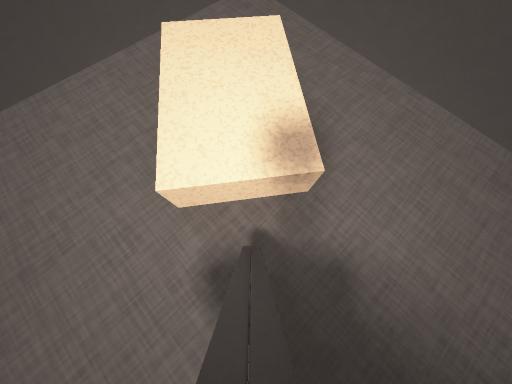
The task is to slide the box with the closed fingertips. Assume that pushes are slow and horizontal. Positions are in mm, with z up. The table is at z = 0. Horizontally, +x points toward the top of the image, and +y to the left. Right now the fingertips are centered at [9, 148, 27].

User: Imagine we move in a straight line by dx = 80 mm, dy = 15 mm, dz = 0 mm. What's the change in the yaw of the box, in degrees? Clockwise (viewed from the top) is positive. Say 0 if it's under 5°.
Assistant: 0

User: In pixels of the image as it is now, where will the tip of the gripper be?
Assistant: [234, 154]

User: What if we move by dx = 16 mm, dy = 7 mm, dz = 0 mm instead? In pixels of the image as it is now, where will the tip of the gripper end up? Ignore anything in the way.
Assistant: [242, 228]

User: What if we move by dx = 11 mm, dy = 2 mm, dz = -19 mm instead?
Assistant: [248, 237]

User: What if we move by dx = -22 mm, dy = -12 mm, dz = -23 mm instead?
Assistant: [266, 279]

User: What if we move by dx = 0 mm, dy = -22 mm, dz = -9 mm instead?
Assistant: [279, 250]
